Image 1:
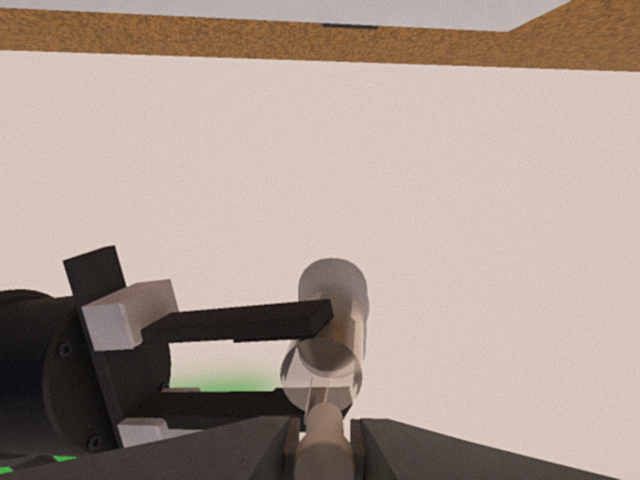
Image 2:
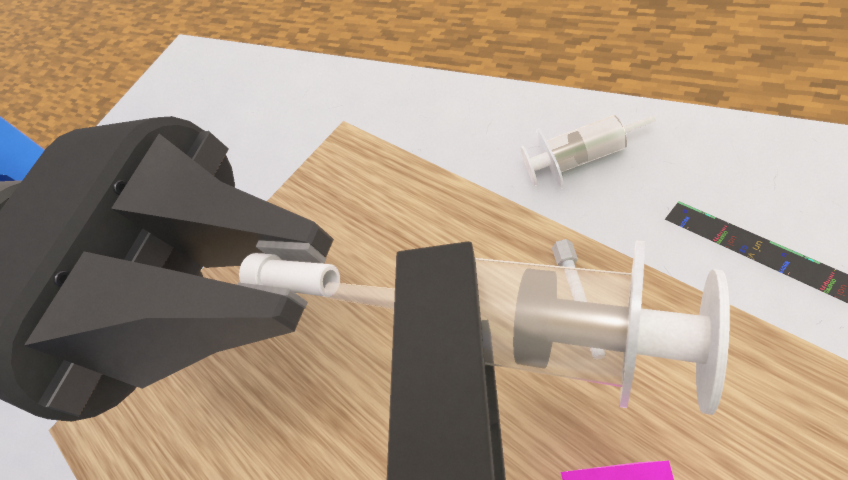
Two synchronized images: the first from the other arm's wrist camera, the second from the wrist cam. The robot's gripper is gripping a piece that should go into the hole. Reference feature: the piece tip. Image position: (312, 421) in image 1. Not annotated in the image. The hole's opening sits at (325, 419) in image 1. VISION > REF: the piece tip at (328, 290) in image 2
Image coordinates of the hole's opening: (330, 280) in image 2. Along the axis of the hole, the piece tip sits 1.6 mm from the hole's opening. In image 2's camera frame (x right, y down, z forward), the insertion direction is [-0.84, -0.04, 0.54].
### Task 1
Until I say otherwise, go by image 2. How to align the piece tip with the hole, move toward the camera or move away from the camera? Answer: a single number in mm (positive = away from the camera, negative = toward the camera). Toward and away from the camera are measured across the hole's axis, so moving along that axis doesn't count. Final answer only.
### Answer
2

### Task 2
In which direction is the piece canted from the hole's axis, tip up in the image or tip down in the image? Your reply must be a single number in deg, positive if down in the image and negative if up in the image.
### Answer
-1

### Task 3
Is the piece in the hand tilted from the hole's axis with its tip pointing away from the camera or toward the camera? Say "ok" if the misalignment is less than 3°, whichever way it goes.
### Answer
Toward

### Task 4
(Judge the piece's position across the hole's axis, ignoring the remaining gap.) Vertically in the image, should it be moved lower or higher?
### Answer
Higher
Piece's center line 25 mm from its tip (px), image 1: (321, 375)
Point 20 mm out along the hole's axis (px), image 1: (325, 396)
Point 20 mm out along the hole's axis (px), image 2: (392, 287)
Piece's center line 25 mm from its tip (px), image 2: (419, 302)
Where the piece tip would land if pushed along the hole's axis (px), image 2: (324, 289)
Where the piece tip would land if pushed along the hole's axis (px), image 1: (312, 423)

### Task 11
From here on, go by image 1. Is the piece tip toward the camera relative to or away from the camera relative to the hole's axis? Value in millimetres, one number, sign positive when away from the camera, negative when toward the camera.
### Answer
1

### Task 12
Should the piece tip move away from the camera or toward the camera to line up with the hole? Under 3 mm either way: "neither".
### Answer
neither
